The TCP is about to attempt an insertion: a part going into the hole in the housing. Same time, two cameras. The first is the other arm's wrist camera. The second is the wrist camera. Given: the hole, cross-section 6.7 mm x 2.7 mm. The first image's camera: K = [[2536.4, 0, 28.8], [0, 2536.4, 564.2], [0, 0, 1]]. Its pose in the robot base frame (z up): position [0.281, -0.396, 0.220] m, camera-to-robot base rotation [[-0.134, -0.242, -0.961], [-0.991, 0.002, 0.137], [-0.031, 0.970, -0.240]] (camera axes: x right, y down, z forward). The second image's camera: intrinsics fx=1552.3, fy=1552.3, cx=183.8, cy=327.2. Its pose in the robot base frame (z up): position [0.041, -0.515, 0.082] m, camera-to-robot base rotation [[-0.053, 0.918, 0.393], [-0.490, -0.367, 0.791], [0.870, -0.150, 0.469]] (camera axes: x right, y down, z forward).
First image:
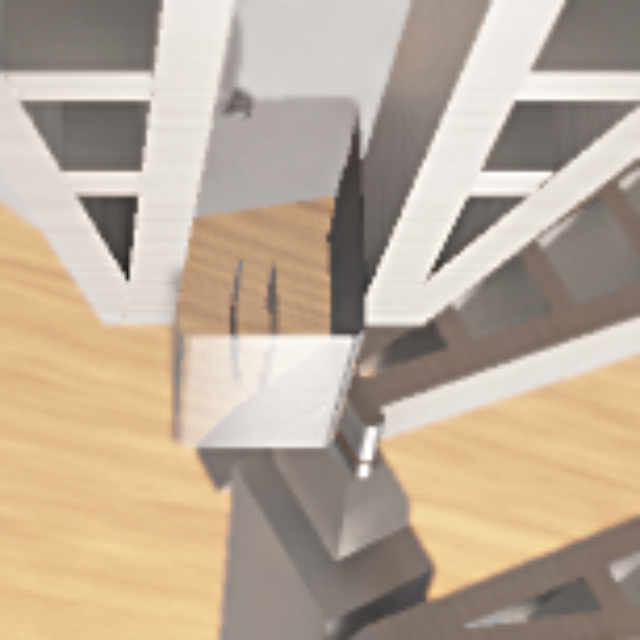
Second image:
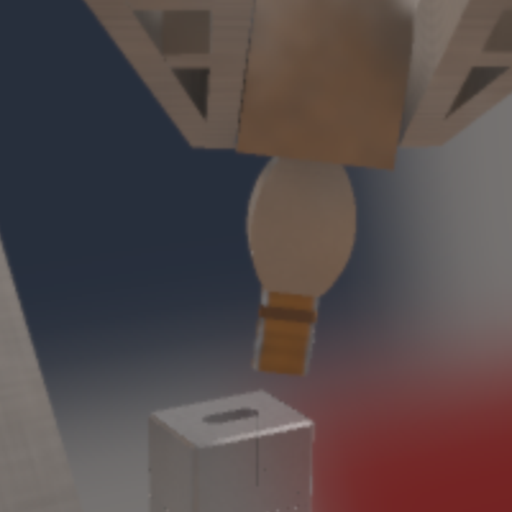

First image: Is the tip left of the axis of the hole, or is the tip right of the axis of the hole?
right

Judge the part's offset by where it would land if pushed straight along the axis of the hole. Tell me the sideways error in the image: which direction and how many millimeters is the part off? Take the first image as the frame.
Right, 8.0 mm

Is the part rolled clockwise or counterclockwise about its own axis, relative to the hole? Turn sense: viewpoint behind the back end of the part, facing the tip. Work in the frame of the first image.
clockwise

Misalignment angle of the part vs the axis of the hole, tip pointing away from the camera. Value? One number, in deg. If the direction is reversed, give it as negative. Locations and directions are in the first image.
8

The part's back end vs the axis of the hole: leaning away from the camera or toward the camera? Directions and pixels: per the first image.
toward

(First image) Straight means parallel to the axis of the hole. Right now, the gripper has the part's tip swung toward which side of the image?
Left

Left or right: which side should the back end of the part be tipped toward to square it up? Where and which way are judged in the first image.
Left
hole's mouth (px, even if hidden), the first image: (250, 343)
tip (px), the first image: (357, 393)
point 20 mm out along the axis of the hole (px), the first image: (237, 426)
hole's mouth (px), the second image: (230, 416)
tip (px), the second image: (279, 371)
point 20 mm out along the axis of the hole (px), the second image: (231, 237)
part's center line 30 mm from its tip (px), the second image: (320, 79)
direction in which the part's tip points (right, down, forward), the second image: [-0.12, 0.96, 0.26]
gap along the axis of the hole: 7.5 mm
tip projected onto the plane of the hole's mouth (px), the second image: (278, 439)
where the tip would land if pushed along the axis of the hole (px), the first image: (367, 360)

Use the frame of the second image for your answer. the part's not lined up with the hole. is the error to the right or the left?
to the right

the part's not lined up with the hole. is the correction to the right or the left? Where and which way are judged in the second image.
to the left

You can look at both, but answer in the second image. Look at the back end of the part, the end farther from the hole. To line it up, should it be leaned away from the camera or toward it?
Toward it

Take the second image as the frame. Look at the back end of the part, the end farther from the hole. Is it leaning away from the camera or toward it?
Away
